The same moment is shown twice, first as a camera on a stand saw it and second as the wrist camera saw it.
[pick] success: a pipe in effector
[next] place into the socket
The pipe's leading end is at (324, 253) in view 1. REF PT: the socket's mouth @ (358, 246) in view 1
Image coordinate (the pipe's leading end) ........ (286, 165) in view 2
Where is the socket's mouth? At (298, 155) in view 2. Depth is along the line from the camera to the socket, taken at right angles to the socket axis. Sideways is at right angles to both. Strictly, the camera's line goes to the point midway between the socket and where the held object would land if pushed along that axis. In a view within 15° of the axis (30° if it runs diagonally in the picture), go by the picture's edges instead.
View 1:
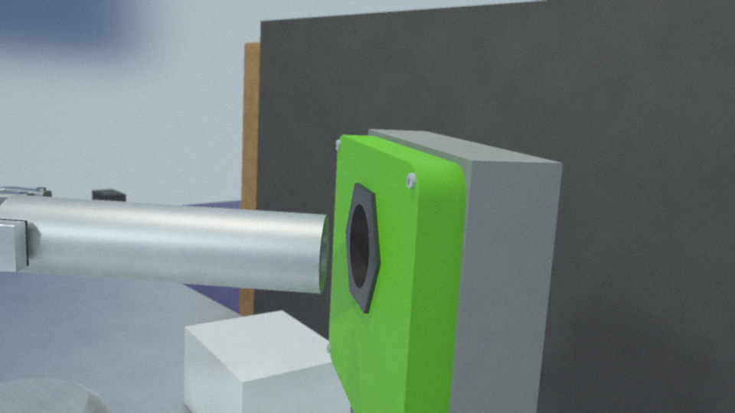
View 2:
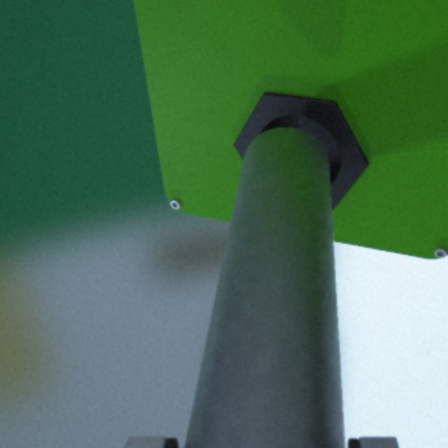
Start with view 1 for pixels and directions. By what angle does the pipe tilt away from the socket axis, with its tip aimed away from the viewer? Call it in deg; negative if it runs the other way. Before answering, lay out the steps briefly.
If it were straight, the pipe would be seen about 80° from end-on
It's seen about 96° from end-on
Its rear end leans 96 - 80 = 16° away from the viewer, so its tip points toward the viewer
So: -16

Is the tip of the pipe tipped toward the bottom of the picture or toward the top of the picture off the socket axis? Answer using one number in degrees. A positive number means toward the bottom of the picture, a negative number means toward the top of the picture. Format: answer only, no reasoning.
4
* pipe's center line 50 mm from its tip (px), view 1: (205, 245)
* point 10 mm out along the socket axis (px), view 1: (335, 246)
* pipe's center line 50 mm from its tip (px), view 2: (280, 250)
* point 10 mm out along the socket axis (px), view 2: (290, 167)
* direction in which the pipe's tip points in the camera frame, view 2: [0.00, -0.53, 0.85]
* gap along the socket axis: 14.6 mm
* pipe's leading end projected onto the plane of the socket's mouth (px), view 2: (298, 148)
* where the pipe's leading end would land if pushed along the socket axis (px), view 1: (358, 253)

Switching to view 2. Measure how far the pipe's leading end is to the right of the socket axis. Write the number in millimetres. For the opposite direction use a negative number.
-1.7

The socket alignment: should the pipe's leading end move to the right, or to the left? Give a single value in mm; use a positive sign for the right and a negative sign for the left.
1.7
